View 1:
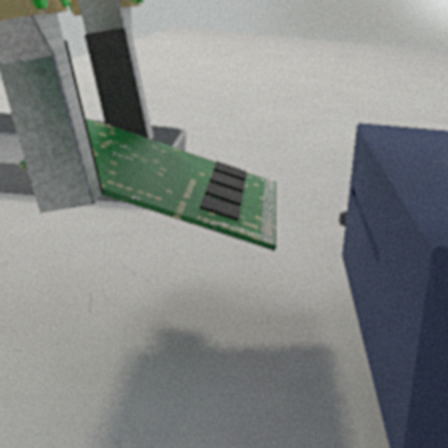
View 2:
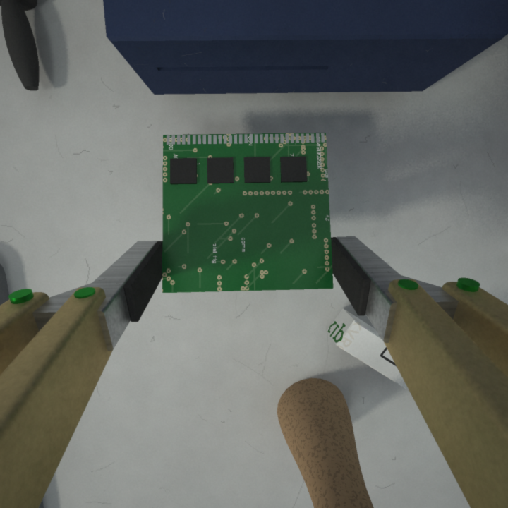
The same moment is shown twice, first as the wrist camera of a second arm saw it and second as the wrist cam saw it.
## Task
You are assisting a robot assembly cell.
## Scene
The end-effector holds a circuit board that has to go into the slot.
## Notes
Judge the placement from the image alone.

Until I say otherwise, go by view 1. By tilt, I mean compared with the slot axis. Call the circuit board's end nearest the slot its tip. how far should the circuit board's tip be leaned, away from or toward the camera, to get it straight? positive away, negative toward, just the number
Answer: -4°
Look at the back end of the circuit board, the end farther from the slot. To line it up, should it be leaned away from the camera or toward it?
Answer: Away
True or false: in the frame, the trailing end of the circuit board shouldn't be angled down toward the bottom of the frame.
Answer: False
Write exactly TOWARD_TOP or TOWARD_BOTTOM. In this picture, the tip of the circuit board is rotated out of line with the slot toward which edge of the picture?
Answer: TOWARD_BOTTOM
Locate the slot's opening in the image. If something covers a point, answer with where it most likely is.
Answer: (363, 219)
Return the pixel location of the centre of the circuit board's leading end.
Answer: (276, 211)
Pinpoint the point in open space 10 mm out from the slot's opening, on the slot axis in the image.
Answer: (326, 216)
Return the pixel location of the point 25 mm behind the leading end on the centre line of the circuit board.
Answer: (187, 182)
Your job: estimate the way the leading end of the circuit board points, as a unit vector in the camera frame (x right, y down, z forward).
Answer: [0.94, 0.31, 0.10]
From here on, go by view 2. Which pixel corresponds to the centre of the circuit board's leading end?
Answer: (244, 134)
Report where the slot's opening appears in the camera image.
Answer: (243, 68)
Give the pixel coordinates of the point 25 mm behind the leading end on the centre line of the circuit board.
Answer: (246, 197)
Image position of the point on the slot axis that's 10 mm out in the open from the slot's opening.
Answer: (244, 96)
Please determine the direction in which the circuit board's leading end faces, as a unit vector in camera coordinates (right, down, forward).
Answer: [-0.02, -1.00, 0.09]
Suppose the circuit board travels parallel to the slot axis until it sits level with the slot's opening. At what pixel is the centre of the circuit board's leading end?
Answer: (243, 68)
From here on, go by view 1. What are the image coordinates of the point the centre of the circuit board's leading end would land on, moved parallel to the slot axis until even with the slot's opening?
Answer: (363, 219)
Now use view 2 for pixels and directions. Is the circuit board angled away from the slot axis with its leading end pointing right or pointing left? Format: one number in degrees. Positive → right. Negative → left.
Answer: 0
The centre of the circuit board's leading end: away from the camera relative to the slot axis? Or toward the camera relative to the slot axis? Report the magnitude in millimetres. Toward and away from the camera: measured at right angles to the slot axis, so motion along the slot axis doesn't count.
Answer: 0.0 mm
